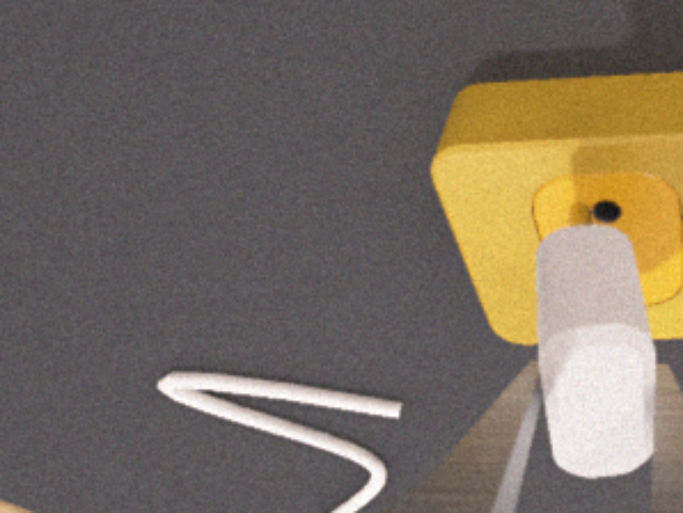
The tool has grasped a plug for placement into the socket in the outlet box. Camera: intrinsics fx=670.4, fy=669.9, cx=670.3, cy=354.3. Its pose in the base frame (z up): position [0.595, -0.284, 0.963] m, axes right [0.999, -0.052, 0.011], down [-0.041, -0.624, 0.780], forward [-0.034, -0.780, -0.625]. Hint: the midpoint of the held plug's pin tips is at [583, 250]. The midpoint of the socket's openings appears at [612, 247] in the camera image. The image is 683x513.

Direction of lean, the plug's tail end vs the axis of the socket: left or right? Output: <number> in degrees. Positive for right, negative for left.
+7

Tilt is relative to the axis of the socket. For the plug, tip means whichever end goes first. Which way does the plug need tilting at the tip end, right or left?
Right

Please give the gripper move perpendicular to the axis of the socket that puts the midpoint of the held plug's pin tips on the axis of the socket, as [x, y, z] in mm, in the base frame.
[6.0, -1.0, 0.0]

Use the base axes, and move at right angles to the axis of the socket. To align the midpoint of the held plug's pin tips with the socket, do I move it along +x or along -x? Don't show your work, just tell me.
+x

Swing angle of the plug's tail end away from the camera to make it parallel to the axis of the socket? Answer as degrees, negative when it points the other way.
+9

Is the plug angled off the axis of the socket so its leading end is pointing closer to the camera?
No

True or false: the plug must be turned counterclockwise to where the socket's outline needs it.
True

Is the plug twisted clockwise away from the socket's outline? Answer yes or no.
Yes

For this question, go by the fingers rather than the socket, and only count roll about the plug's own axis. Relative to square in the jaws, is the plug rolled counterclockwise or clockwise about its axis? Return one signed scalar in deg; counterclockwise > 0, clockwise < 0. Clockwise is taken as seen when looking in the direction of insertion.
+1

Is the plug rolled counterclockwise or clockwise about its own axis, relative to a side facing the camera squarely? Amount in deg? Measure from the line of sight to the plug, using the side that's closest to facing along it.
1 deg clockwise

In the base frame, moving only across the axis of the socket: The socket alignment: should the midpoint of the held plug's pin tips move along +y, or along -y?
-y
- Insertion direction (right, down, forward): [-0.01, -0.78, 0.63]
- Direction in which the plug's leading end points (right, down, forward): [-0.16, -0.68, 0.72]
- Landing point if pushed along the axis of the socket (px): [583, 244]
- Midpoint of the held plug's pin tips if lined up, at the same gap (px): [612, 252]
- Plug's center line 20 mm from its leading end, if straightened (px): [575, 321]
